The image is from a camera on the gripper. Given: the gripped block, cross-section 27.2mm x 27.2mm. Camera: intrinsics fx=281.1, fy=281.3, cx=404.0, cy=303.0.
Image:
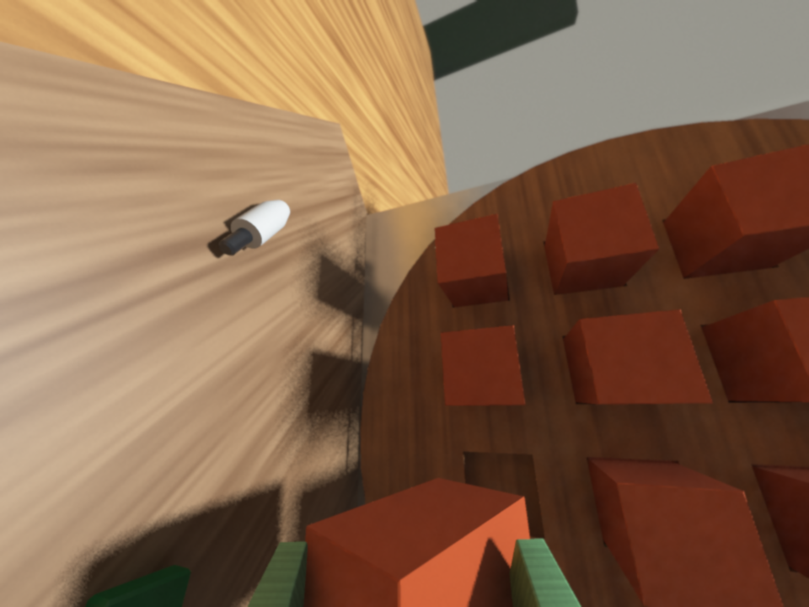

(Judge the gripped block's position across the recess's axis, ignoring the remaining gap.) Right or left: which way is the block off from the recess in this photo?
It's off to the left.
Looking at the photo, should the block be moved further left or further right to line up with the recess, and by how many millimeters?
Further right, 2 mm
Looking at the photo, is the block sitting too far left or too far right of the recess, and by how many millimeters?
Too far left, 2 mm
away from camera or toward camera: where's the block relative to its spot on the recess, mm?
away from camera, 1 mm
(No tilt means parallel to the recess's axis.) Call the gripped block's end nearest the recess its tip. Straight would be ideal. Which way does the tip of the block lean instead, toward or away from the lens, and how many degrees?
Toward the lens, 8°
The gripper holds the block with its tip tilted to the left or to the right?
The tip is tilted to the right.
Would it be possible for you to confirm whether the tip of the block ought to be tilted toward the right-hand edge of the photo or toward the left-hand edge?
It ought to be tilted toward the left-hand edge.
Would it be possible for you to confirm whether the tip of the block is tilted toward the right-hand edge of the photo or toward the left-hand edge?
It is tilted toward the right-hand edge.
